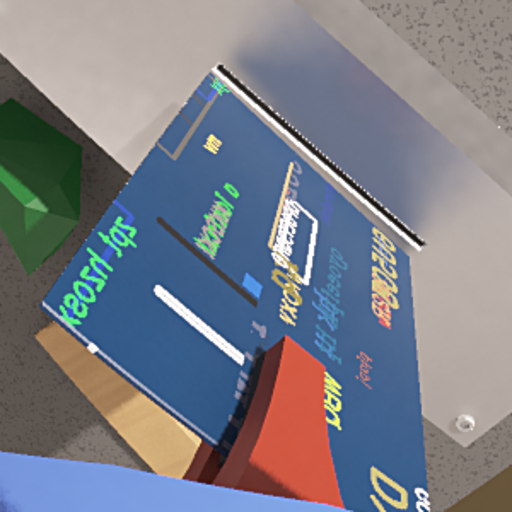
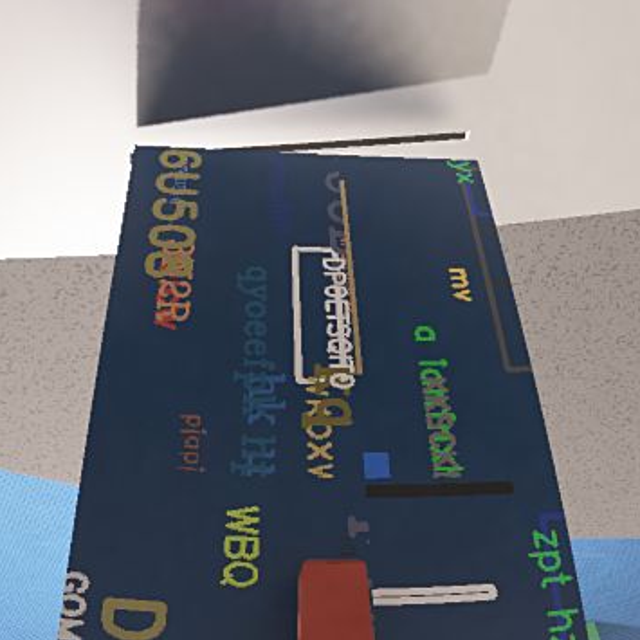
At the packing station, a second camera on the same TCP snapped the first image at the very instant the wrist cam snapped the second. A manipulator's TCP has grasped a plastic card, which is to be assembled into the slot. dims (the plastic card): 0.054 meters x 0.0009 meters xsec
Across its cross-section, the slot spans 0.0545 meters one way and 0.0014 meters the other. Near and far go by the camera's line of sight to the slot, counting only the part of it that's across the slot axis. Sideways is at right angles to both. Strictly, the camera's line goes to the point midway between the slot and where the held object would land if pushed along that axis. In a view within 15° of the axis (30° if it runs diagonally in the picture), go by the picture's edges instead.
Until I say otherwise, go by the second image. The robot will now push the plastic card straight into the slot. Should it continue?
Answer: Not yet. Swing the plastic card's back end 6.3° right and 3.1° toward the camera, pivoting on its tip. Roll it 3.9° counterclockwise, as seen from its back end. Move the plastic card 1 mm left and 1 mm away from the camera. Then guide it straight in.
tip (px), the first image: (310, 168)
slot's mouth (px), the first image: (320, 158)
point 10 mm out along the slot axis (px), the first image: (310, 176)
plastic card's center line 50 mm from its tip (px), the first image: (284, 298)
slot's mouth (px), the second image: (303, 148)
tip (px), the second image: (309, 154)
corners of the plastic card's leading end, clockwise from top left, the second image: (143, 144), (469, 158), (468, 163), (143, 148)
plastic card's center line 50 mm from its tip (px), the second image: (324, 436)
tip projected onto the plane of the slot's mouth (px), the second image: (305, 140)
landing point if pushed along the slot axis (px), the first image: (314, 162)
